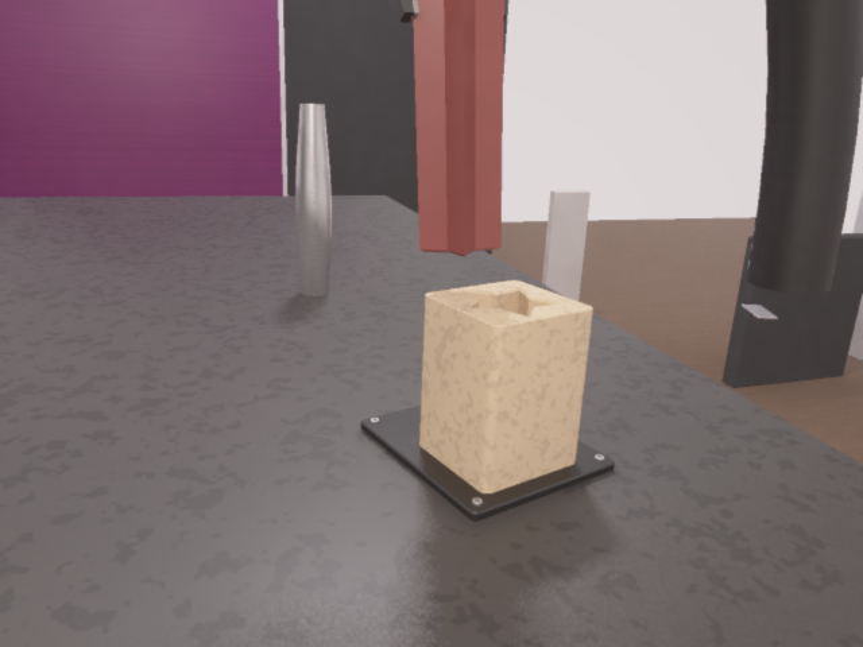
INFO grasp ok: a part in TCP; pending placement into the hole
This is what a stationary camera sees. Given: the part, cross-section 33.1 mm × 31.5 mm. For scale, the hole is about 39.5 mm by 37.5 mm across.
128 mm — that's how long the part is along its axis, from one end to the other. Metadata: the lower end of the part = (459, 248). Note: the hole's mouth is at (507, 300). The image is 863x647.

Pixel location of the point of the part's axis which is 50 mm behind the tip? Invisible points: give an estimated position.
(458, 121)
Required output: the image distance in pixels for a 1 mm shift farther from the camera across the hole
0.7
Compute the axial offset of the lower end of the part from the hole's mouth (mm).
17.4 mm
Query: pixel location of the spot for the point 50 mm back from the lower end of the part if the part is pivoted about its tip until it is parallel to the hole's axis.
(465, 121)
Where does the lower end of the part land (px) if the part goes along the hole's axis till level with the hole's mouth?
(456, 289)
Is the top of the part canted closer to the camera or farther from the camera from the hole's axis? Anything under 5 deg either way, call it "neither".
neither
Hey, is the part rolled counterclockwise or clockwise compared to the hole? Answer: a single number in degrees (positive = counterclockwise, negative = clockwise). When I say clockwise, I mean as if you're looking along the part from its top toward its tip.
-11
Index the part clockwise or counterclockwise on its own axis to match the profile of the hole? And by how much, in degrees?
counterclockwise, 11 deg
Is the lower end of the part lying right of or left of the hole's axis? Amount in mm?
left, 21.0 mm
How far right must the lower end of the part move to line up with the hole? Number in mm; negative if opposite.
21.0
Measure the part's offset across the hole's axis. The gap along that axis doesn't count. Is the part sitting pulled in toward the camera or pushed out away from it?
Pushed out away from the camera, 12.1 mm.
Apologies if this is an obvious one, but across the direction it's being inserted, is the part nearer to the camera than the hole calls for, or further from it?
further
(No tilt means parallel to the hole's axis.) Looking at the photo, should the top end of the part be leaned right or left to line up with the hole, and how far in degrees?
Right, 3°
